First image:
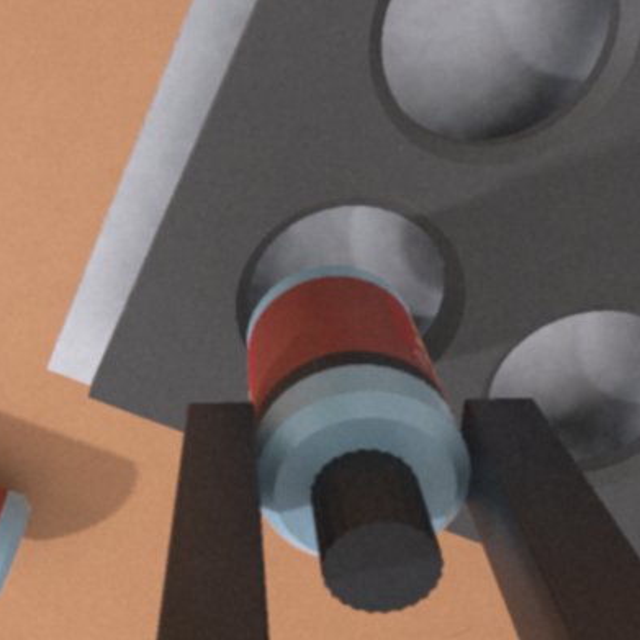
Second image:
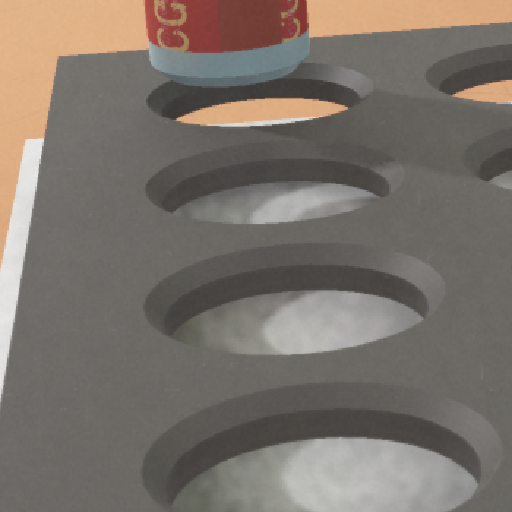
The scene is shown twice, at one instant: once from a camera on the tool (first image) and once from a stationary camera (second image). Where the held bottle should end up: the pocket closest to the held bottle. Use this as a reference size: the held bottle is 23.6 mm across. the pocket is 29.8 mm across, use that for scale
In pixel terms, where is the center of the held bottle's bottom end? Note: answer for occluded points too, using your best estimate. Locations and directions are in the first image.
[327, 333]
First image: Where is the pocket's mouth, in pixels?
[349, 305]
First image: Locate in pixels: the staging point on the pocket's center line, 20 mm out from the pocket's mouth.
[369, 373]
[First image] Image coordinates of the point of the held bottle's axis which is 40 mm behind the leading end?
[367, 506]
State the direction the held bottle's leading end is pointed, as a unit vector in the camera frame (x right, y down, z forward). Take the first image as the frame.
[0.06, -0.47, 0.88]
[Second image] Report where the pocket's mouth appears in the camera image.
[260, 92]
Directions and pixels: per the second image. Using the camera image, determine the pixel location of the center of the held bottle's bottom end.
[231, 68]
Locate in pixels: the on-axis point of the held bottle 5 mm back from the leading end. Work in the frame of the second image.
[228, 35]
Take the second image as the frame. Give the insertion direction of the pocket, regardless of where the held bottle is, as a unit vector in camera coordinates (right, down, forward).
[0.05, 0.92, 0.39]
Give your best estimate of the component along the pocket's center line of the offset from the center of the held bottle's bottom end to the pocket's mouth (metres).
0.003 m
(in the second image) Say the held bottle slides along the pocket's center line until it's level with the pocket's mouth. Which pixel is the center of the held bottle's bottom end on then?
[233, 91]
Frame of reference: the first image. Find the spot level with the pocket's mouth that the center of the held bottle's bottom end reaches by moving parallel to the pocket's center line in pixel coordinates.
[324, 323]
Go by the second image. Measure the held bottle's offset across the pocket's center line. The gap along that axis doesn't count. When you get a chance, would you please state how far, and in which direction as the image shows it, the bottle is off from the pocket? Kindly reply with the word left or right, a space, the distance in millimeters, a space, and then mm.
left 4 mm
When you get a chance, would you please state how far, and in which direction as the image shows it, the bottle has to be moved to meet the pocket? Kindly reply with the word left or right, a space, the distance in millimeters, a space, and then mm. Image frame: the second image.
right 4 mm
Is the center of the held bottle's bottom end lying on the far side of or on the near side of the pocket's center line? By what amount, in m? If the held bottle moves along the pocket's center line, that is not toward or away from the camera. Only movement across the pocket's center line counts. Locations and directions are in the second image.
Far side, 0.002 m
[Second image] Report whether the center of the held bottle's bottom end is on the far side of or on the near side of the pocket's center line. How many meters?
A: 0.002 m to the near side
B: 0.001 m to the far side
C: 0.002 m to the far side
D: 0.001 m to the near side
C
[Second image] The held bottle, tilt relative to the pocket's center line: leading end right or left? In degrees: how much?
0°
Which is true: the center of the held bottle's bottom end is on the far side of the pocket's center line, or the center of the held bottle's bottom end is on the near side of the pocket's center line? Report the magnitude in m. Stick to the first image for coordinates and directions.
Far side, 0.002 m
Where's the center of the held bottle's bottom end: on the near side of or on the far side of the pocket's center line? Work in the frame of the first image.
Far side
